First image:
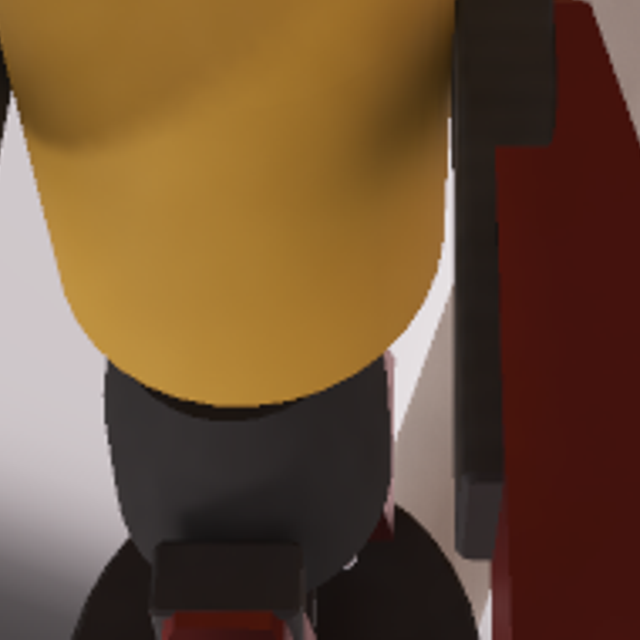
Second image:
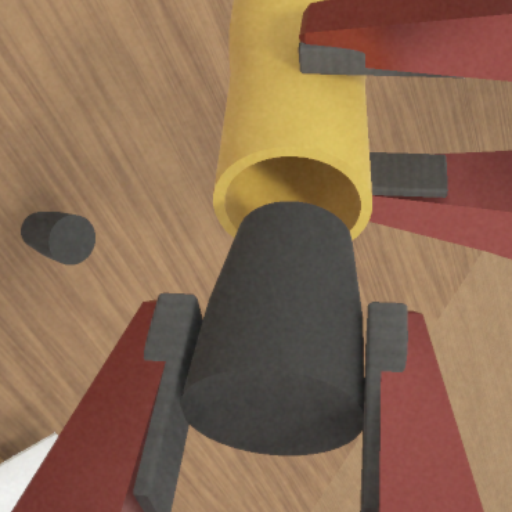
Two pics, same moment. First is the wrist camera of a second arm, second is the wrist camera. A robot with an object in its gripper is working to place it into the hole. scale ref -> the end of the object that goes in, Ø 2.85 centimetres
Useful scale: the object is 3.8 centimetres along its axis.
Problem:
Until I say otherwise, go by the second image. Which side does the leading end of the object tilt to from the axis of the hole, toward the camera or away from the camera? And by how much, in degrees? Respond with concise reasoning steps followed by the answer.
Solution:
If it were straight, the object would be seen about 49° from end-on
It's seen about 49° from end-on
Its tail end leans 49 - 49 = 0°
So: 0°
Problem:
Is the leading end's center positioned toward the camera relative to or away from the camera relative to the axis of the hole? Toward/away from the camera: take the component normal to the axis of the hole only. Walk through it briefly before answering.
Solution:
The second image: leading end at (295, 241), hole at (293, 207)
The first image: leading end at (236, 299), hole at (251, 223)
Let g be the gap along the axis, d the offset away from the second image's camera, and s the offset to the right in the second image
s ≈ 0.7 mm
In the second image it looks 6.8 mm out along the axis: 0.72 g + 0.69 d = 6.8
In the first image it looks -2.0 mm across the axis (right is positive): 1.0 d - 0.07 s = -2.0
Solving: g = 11.3 mm, d = -2.0 mm
So: Toward
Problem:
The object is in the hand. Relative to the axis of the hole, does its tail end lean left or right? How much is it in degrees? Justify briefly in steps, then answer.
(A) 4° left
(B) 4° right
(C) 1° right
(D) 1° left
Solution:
Leading end at (295, 241)
30 mm back along its center line: (278, 372)
If it were straight, that would be at (290, 373)
The difference has a component of 11.9 px left
At about 5.83 px/mm, that's 11.9 / 5.83 = 2.0 mm
Its tail end leans asin(2.0 / 30) = 4° that way, so its leading end points right
So: A
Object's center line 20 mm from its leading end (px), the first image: (246, 389)
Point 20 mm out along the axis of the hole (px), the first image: (262, 338)
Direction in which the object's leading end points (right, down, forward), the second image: [0.05, -0.77, 0.64]
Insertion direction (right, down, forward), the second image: [-0.01, -0.78, 0.63]
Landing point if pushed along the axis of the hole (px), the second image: (296, 201)
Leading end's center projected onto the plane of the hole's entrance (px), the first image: (229, 231)
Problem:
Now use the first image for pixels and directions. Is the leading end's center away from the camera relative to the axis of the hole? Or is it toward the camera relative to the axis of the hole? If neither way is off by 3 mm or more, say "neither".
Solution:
neither
